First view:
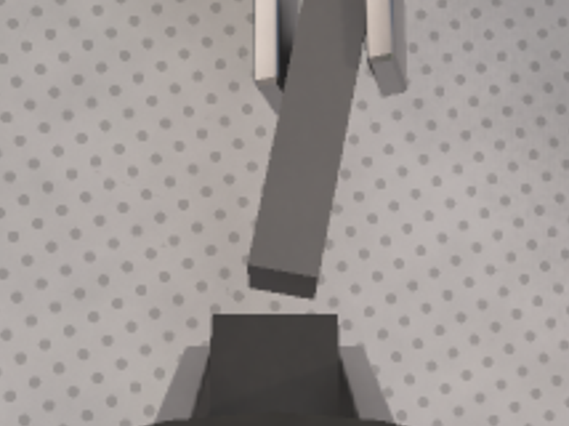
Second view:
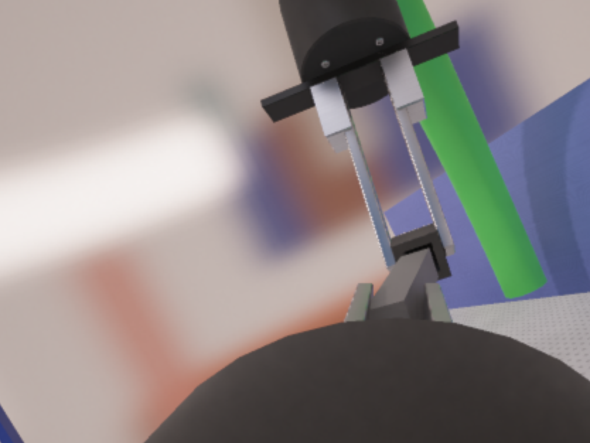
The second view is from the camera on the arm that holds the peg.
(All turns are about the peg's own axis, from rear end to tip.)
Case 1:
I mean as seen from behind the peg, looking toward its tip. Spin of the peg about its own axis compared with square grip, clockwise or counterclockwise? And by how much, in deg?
20° counterclockwise
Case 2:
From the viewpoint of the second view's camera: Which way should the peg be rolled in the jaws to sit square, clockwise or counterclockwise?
Clockwise
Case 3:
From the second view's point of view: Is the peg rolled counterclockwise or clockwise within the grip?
Counterclockwise
